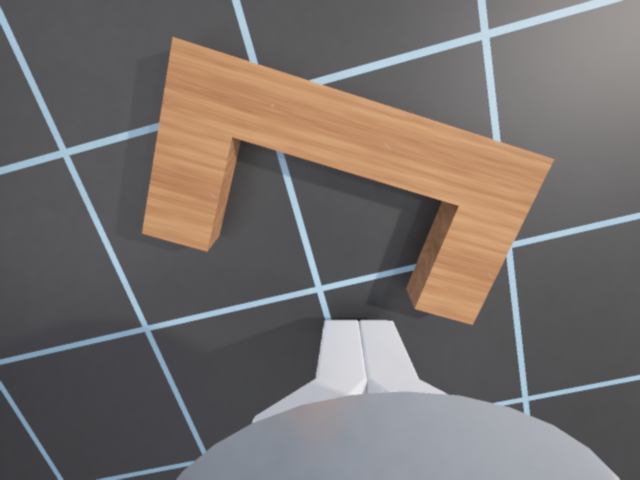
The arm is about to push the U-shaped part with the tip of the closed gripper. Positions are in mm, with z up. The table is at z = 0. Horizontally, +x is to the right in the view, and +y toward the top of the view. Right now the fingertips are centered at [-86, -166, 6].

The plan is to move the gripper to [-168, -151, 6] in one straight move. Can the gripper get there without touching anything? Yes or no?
Yes

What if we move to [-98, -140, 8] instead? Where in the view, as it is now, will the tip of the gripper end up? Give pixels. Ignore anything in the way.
[314, 271]

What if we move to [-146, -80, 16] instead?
[79, 19]

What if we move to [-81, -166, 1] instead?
[371, 341]

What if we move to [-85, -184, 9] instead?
[357, 405]

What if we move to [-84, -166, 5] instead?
[362, 349]
